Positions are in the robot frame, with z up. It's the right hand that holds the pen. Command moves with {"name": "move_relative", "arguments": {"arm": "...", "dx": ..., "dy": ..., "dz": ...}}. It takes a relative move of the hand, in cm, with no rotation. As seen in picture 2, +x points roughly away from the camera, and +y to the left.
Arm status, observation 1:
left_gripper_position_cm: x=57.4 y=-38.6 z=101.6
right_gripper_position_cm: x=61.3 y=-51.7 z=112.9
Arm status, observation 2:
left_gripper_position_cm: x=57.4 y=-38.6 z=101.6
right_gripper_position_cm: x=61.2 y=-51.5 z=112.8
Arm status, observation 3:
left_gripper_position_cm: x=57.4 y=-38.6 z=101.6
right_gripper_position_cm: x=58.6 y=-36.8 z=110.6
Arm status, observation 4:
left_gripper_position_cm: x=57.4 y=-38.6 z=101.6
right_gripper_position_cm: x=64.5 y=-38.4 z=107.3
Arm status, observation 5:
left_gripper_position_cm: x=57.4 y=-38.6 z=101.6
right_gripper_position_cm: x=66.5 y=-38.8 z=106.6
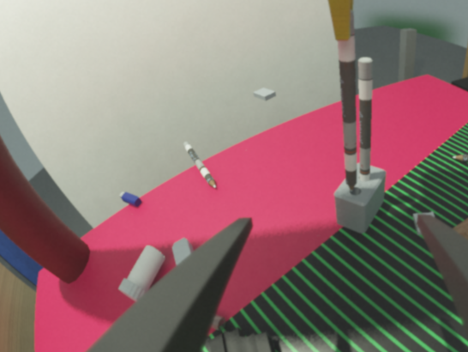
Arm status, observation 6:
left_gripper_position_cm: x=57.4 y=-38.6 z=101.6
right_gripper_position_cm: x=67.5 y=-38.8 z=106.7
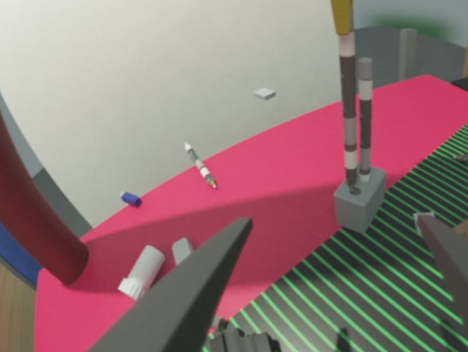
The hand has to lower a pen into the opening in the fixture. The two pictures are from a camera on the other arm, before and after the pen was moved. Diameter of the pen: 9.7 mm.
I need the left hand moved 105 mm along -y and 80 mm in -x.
{"name": "move_relative", "arguments": {"arm": "left", "dx": -8.0, "dy": -10.5, "dz": 0.0}}
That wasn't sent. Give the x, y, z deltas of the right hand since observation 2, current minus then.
x=6.3 y=12.7 z=-6.1
